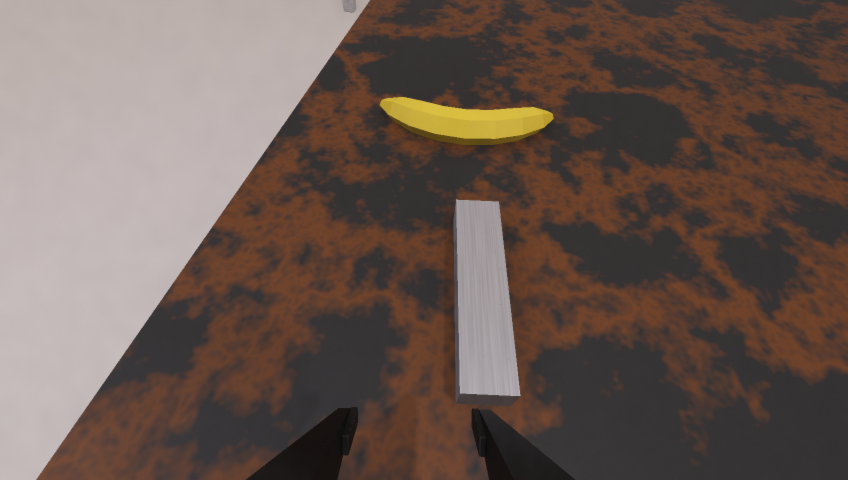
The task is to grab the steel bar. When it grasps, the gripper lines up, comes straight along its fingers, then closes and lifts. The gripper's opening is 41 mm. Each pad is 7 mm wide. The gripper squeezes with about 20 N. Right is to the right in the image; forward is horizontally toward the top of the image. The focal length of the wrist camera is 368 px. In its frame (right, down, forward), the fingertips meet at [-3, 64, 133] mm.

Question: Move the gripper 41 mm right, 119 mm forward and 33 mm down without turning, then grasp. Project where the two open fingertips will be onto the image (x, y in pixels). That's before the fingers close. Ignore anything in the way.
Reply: [450, 219] and [515, 220]

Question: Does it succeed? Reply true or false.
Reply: false
